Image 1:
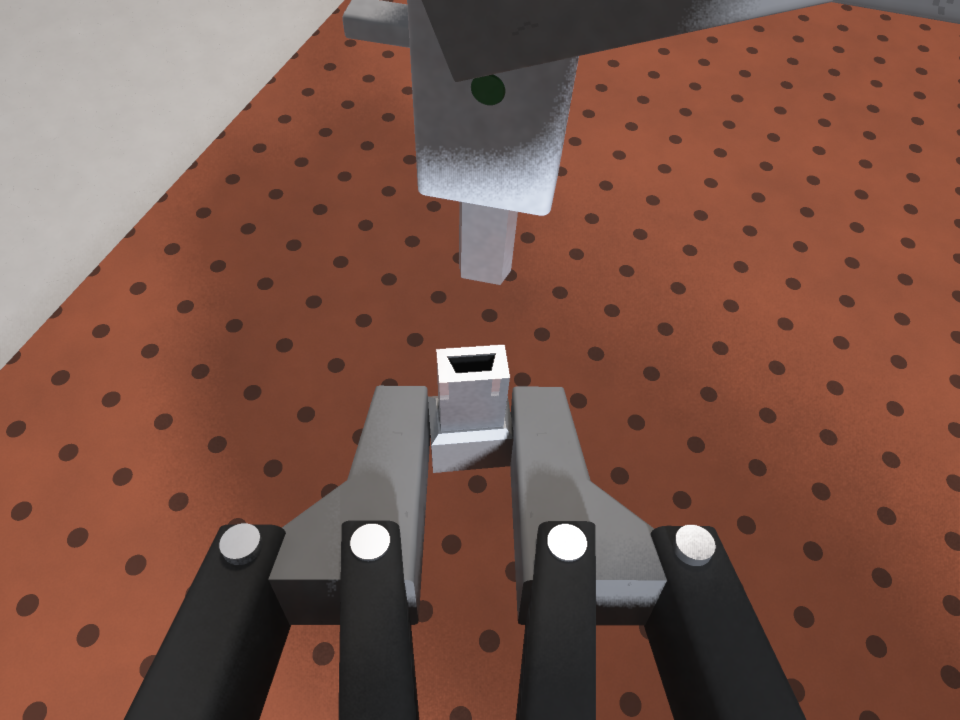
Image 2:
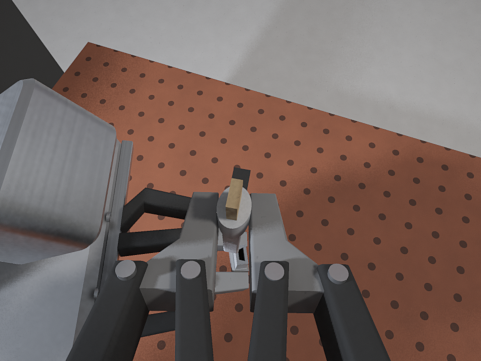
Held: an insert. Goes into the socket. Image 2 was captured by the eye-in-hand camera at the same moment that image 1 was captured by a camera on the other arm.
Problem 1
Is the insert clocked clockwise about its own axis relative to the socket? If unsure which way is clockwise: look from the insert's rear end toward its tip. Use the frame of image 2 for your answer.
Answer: Yes
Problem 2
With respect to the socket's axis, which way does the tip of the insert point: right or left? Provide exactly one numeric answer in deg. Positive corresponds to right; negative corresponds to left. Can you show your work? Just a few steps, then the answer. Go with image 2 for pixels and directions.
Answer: Tip at (233, 244)
50 mm back along its center line: (234, 202)
If it were straight, that would be at (243, 202)
The difference has a component of 9.6 px left
At about 3.75 px/mm, that's 9.6 / 3.75 = 2.6 mm
Its rear end leans asin(2.6 / 50) = 3° that way, so its tip points right
So: 3
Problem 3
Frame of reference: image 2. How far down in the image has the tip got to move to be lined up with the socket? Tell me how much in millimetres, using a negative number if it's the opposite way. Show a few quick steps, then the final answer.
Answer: Tip at (233, 244), socket at (241, 254)
Gap along the axis ≈ 22.3 mm
Pushed straight in, it lands at (230, 255)
Its miss has a component of 1.3 px down in the image
Scale that way ≈ 2.14 px/mm
Offset = 1.3 / 2.14 = 0.6 mm
So: -0.6
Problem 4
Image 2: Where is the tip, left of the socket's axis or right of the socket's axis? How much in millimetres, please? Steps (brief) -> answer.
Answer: Tip at (233, 244), socket at (241, 254)
Gap along the axis ≈ 22.3 mm
Pushed straight in, it lands at (230, 255)
Its miss has a component of 10.8 px left
Scale that way ≈ 2.11 px/mm
Offset = 10.8 / 2.11 = 5.1 mm
So: Left, 5.1 mm
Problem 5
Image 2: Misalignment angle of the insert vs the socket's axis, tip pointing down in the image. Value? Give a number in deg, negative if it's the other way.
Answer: 0
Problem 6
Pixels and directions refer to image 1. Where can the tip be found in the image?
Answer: (482, 274)
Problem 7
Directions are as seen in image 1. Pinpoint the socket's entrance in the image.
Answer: (472, 363)
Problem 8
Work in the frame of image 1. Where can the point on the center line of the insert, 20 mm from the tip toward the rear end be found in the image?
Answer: (494, 93)
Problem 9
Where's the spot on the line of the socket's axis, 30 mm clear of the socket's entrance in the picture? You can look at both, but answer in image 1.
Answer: (480, 177)
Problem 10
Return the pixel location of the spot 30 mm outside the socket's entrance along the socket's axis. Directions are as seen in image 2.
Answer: (247, 239)
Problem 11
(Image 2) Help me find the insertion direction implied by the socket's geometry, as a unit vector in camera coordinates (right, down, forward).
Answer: [-0.08, 0.41, 0.91]
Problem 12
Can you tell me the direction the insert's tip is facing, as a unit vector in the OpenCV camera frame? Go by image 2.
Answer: [-0.03, 0.41, 0.91]
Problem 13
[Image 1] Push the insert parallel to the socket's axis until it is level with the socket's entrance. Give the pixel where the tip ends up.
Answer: (476, 396)
